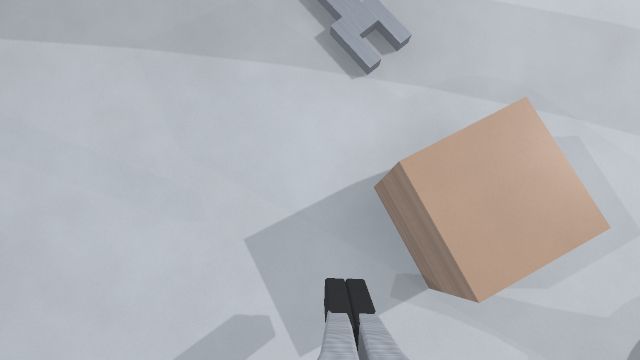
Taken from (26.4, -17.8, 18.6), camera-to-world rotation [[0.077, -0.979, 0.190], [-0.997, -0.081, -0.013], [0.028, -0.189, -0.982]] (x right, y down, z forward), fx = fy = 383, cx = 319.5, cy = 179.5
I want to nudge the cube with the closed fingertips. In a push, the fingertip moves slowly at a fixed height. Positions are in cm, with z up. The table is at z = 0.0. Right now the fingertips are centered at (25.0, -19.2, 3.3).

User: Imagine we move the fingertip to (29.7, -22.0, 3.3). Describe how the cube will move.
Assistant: It slides, and turns clockwise by about 25° (seen from above).

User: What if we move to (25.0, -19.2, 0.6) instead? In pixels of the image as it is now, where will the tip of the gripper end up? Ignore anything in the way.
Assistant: (339, 286)

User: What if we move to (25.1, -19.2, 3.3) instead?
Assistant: (344, 291)

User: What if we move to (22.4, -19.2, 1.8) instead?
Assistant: (336, 353)

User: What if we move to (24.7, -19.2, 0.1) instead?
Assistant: (337, 293)

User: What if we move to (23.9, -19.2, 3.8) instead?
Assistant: (343, 325)
